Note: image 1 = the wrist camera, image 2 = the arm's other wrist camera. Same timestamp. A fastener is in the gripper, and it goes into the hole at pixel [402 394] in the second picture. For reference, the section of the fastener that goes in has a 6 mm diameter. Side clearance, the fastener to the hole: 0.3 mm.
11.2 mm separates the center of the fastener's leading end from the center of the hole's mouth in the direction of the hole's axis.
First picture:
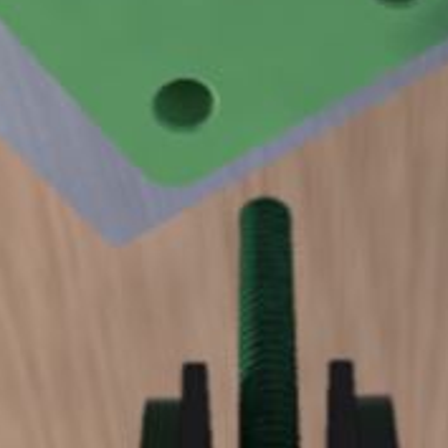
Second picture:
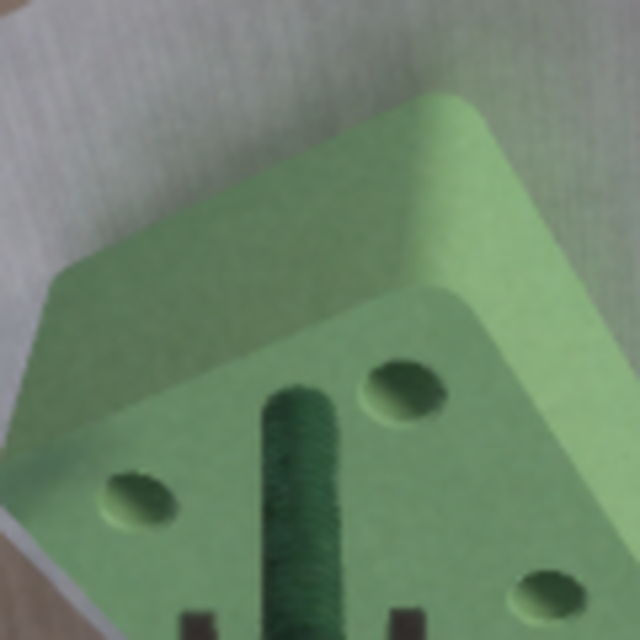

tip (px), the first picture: (265, 215)
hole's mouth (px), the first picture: (185, 105)
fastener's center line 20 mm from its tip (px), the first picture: (267, 347)
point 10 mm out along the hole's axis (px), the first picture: (192, 163)
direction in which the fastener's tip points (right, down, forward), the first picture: [-0.03, -0.75, 0.66]
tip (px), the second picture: (299, 412)
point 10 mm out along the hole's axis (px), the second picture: (395, 475)
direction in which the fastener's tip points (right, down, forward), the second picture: [-0.03, -0.75, 0.66]
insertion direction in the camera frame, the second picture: [0.07, -0.74, 0.67]
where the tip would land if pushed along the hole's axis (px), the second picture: (311, 322)
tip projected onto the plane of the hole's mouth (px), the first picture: (254, 151)

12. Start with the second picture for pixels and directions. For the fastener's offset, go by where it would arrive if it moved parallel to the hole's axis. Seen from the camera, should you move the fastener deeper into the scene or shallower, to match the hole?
Deeper

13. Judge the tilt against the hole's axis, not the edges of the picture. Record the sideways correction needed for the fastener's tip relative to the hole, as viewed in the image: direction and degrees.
Right, 6°

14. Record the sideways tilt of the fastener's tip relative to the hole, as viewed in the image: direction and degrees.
Left, 6°
